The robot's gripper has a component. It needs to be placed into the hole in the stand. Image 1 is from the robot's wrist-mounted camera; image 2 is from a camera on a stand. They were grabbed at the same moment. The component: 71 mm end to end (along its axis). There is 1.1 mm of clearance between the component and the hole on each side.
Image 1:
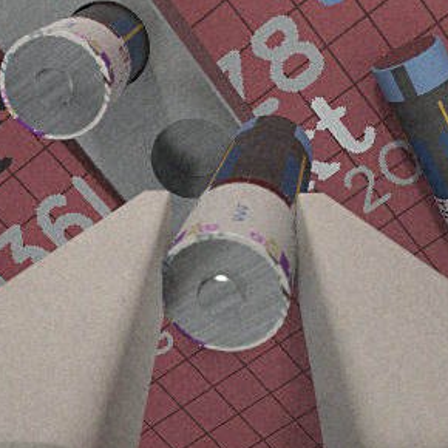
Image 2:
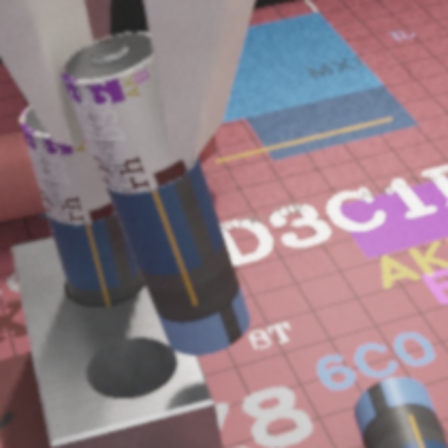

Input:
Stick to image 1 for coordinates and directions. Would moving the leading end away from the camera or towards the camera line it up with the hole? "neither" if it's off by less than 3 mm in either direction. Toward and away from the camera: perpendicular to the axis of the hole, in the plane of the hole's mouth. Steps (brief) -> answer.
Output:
Image 1: leading end at [271, 154], hole at [192, 159]
Image 2: leading end at [209, 328], hole at [132, 367]
Let g be the gap along the axis, d the offset away from image 1's camera, and s the offset to the right in image 1
s ≈ 20.5 mm
In image 1 it looks -5.1 mm out along the axis: 0.32 g + 0.93 d - 0.17 s = -5.1
In image 2 it looks 4.9 mm out along the axis: 0.76 g - 0.53 d - 0.38 s = 4.9
Solving: g = 12.5 mm, d = -6.0 mm
=> away
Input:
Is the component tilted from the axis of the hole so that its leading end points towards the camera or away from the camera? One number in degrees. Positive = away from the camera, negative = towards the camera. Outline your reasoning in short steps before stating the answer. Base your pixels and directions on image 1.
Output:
If it were straight, the component would be seen about 18° from end-on
It's seen about 19° from end-on
Its back end leans 19 - 18 = 1° away from the camera, so its leading end points towards the camera
=> -1
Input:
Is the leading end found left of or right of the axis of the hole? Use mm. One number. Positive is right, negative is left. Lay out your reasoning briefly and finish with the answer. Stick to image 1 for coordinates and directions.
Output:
Leading end at [271, 154], hole at [192, 159]
Gap along the axis ≈ 12.6 mm
Pushed straight in, it lands at [268, 140]
Its miss has a component of 75.4 px right
Scale that way ≈ 3.68 px/mm
Offset = 75.4 / 3.68 = 20.5 mm
=> 20.5
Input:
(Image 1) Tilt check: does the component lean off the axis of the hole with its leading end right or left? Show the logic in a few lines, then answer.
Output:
Leading end at [271, 154]
50 mm back along its center line: [241, 239]
If it were straight, that would be at [284, 238]
The difference has a component of 43.1 px left
At about 5.52 px/mm, that's 43.1 / 5.52 = 7.8 mm
Its back end leans asin(7.8 / 50) = 9° that way, so its leading end points right
=> right
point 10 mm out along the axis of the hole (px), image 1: [190, 171]
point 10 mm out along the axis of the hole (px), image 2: [124, 337]
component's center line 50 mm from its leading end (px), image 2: [143, 145]
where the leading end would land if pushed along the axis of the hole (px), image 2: [215, 367]
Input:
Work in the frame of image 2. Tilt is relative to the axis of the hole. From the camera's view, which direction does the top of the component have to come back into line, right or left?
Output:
Right
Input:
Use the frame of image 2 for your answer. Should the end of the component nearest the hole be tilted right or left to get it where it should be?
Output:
left
